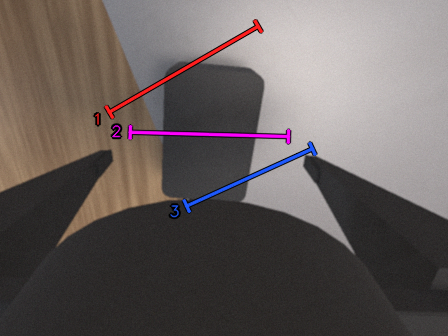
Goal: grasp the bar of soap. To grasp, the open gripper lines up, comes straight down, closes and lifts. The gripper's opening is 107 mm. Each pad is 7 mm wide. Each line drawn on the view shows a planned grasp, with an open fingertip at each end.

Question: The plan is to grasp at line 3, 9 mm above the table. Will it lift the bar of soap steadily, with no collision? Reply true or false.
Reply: false
